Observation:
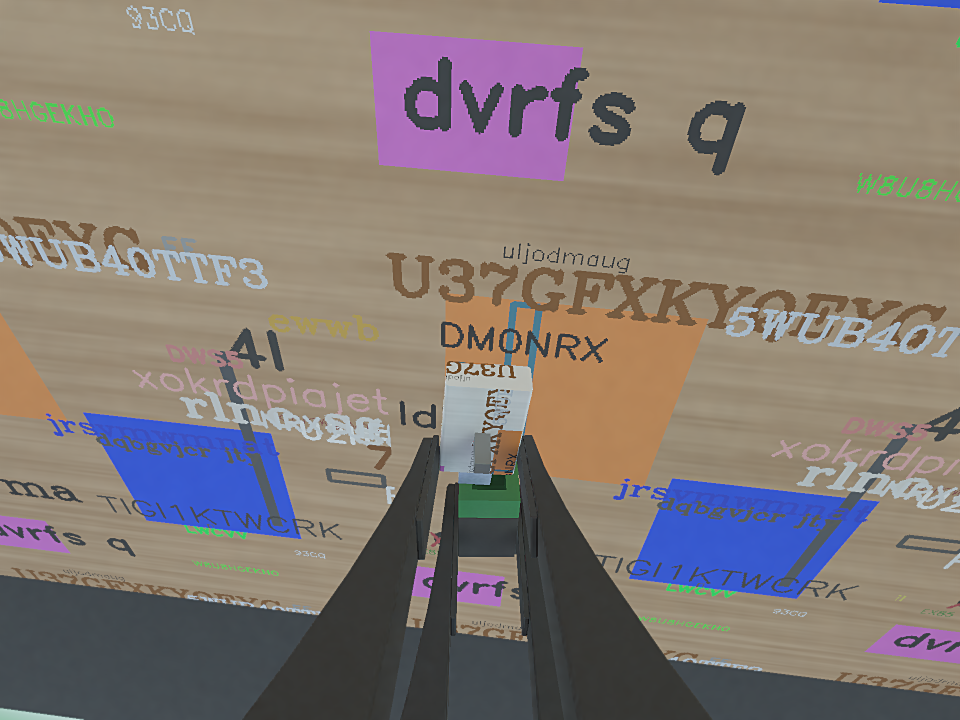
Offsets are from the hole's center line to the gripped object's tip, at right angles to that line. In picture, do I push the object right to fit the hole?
Yes
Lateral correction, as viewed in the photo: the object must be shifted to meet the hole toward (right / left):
Right
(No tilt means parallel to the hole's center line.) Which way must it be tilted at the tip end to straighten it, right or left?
right
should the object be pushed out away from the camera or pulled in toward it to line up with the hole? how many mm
pushed out away from the camera, 2.3 mm
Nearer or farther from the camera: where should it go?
farther
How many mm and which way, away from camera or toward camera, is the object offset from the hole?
2.3 mm toward the camera.
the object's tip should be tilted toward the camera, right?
yes
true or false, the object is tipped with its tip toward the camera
false
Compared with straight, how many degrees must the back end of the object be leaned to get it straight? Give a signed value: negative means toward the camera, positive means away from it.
+3°
